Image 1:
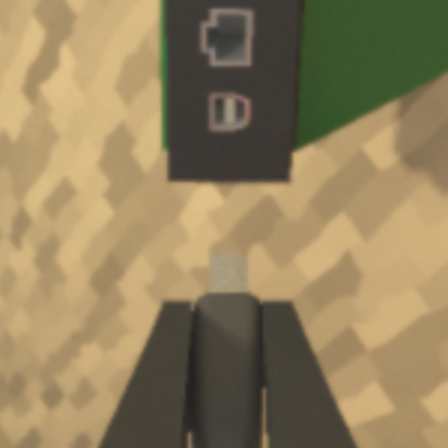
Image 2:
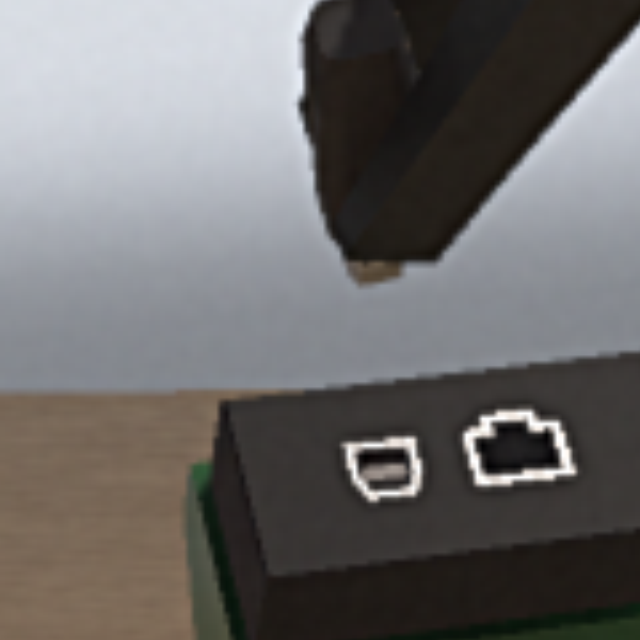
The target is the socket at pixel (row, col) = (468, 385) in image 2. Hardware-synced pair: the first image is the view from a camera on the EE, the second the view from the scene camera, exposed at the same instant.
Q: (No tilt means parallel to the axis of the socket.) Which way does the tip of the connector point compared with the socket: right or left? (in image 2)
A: Right
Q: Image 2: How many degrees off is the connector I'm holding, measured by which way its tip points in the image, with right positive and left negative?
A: 9°
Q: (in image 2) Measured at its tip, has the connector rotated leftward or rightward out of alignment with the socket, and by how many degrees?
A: Rightward, 9°
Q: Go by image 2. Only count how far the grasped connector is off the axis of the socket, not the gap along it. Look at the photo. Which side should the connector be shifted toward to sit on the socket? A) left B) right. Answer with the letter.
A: B
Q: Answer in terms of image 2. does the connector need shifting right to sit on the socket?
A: yes
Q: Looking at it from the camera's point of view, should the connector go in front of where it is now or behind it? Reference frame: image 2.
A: behind
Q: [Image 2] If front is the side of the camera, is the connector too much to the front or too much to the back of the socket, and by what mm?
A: Too much to the front, 3.1 mm.
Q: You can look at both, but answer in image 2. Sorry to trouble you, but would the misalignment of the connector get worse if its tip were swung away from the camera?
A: Yes
